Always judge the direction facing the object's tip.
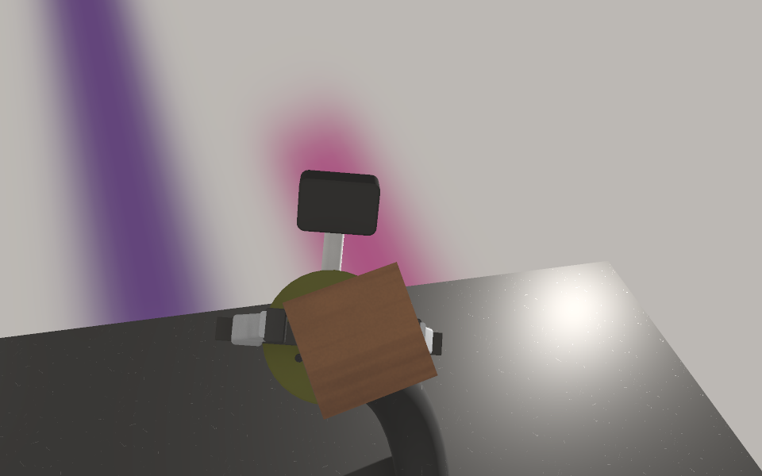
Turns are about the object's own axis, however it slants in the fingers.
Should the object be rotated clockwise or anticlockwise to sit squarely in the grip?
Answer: Clockwise
